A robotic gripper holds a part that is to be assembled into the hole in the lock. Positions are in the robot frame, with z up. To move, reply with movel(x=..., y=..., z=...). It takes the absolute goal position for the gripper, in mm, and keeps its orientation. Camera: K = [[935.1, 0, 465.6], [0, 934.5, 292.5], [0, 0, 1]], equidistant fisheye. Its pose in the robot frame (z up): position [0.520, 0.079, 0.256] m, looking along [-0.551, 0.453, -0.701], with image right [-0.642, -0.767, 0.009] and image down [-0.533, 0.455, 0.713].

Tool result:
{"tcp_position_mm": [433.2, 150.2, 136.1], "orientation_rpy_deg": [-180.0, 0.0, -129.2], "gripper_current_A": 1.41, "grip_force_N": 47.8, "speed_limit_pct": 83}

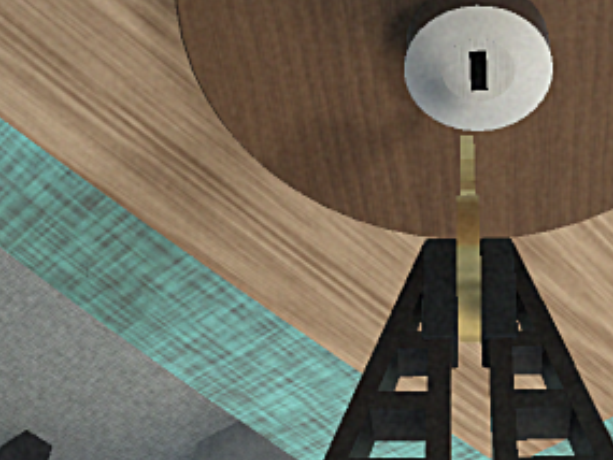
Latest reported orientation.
[-180.0, 0.0, -129.2]

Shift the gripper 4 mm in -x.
movel(x=429.2, y=150.2, z=136.1)

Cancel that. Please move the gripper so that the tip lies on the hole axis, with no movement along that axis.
movel(x=441.0, y=140.5, z=136.1)
